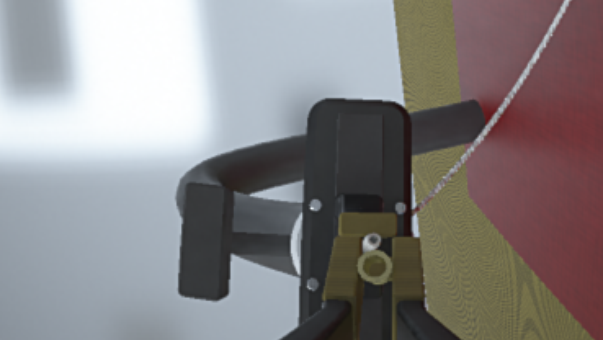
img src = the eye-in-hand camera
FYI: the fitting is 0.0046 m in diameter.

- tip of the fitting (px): (373, 239)
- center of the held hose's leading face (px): (378, 271)
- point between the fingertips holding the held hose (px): (377, 262)
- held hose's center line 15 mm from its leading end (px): (376, 268)
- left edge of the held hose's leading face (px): (364, 270)
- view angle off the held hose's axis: 3°
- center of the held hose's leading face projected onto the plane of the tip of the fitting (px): (377, 271)
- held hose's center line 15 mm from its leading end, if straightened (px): (384, 269)
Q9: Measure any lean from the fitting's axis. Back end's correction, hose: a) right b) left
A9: a
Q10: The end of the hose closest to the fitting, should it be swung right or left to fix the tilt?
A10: It should be swung left.
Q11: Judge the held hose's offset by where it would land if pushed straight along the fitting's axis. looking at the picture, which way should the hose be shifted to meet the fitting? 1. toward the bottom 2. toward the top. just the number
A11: 2
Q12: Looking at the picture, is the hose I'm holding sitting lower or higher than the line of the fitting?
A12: lower
